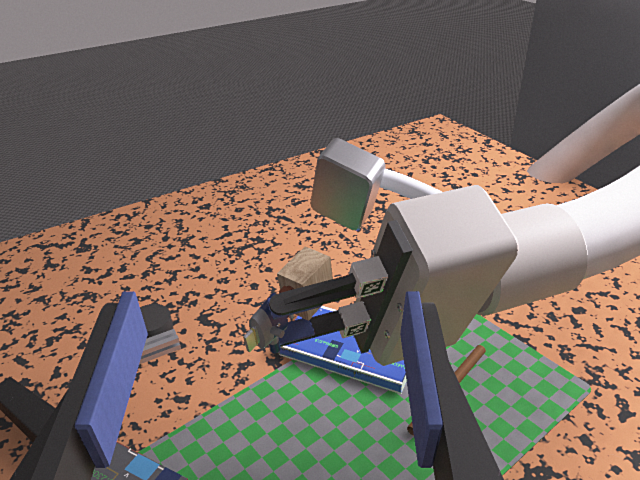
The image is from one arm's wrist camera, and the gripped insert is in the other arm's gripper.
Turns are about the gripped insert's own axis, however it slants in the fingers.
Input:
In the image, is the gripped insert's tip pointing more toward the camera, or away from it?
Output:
Toward
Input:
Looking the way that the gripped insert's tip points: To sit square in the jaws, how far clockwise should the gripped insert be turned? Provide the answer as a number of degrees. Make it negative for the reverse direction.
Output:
-18.4
